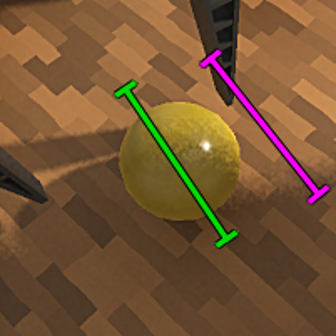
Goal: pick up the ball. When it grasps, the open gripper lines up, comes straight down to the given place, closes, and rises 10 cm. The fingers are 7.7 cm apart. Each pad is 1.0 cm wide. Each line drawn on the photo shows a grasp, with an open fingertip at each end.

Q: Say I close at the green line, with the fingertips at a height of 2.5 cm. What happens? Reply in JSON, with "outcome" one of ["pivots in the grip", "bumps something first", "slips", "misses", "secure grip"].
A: {"outcome": "secure grip"}
